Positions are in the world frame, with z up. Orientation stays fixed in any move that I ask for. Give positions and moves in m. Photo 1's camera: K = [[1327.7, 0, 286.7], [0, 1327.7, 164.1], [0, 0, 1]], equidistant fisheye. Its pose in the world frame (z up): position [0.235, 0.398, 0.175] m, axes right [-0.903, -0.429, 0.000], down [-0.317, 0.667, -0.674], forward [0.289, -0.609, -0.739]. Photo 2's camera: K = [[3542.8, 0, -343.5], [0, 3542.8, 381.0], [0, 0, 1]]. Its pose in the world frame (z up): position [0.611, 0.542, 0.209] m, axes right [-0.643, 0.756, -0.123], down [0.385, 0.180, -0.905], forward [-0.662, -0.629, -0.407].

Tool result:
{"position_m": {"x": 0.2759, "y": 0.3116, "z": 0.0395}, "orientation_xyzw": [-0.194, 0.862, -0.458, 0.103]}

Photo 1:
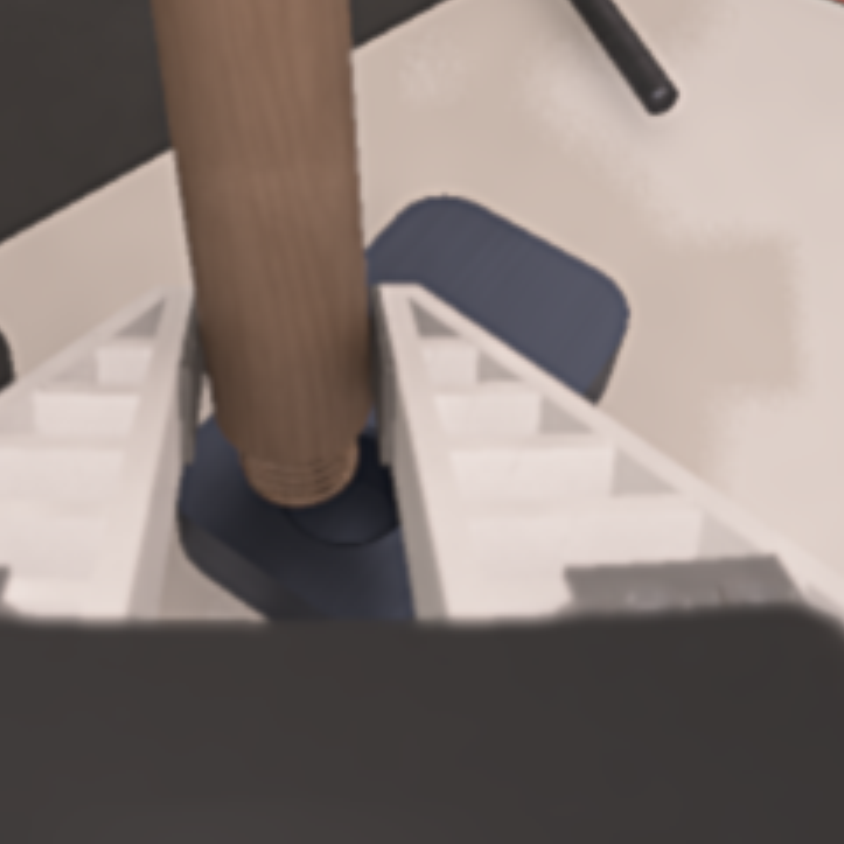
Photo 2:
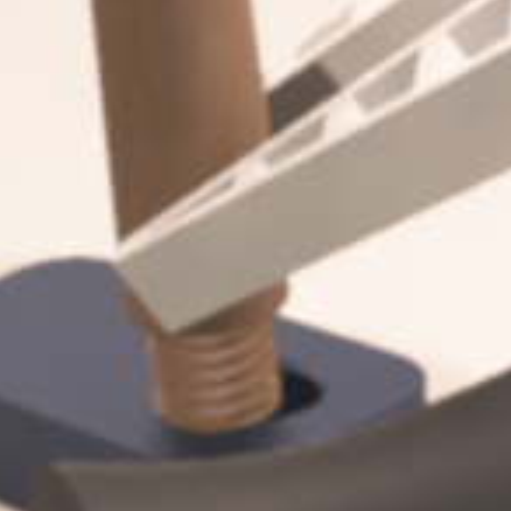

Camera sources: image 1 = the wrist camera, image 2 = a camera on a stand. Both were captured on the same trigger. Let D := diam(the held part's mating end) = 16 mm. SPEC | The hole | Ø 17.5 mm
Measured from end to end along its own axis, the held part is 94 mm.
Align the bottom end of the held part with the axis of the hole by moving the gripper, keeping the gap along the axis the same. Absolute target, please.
{"x": 0.2687, "y": 0.3119, "z": 0.0395}
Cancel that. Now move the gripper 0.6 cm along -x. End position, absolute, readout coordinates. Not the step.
{"x": 0.2699, "y": 0.3116, "z": 0.0395}
